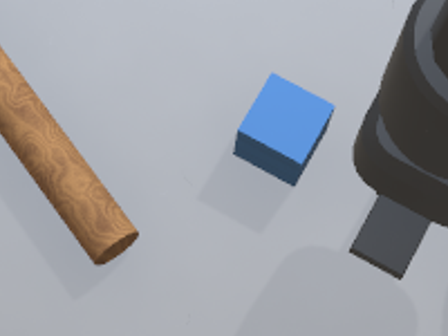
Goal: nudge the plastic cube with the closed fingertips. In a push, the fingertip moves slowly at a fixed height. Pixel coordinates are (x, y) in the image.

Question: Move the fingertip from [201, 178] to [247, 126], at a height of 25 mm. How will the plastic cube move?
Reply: It slides, and turns clockwise by about 30° (seen from above).
